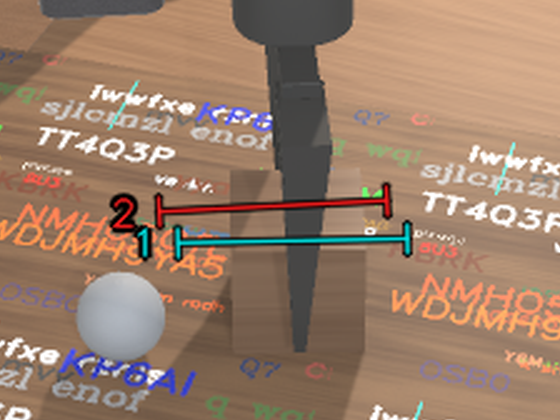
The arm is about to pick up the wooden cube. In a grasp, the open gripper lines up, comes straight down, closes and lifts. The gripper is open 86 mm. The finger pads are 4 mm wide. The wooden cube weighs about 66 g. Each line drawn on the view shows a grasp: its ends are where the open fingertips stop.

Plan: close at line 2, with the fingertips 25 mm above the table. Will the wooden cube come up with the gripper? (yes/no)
no
